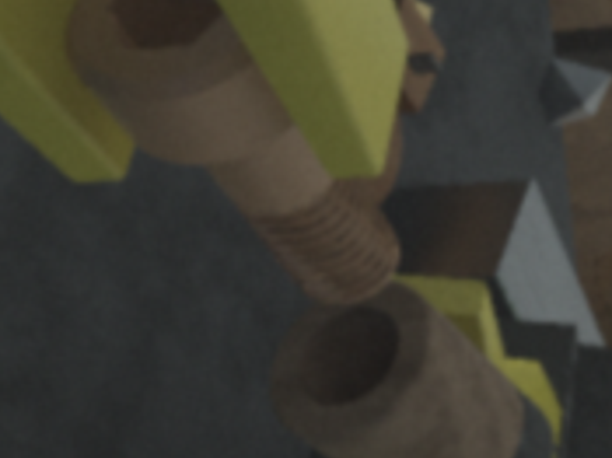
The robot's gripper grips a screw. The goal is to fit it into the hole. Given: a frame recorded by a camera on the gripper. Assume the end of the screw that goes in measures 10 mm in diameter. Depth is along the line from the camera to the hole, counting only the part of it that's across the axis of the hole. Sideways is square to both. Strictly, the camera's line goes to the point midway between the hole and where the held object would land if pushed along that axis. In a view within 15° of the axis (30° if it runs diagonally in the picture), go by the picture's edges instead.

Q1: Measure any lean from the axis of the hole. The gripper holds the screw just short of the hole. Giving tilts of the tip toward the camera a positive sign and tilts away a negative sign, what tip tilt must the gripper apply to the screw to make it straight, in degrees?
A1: +10.5°

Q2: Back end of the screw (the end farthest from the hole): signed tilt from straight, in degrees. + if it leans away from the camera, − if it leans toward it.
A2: -10.5°
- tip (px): (348, 261)
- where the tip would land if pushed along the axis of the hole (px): (389, 299)

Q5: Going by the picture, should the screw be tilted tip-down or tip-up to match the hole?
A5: tip-up

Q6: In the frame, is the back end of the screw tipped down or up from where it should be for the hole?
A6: up
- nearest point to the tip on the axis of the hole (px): (304, 319)
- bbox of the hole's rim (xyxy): [299, 306, 399, 406]
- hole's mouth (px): (348, 355)
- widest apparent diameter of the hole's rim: 115 px
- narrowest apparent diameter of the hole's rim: 81 px
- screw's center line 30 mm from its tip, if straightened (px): (114, 48)
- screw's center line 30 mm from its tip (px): (198, 44)
